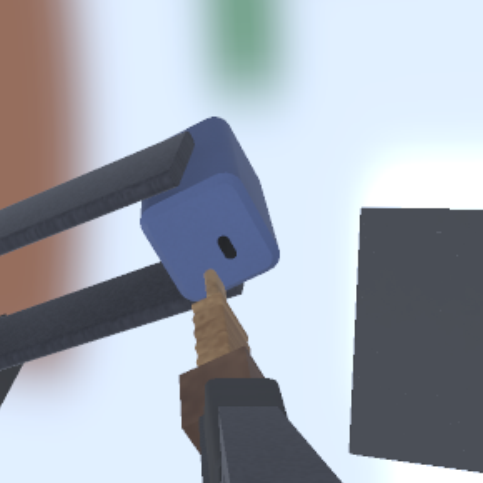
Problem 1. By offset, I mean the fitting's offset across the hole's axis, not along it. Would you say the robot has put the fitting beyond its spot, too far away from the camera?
No

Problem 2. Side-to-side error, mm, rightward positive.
-3 mm

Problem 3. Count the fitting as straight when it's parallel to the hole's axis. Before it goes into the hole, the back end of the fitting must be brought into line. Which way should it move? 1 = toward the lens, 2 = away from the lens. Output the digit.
1

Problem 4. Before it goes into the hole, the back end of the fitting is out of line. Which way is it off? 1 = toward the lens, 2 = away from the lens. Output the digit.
2

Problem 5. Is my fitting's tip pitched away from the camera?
No.
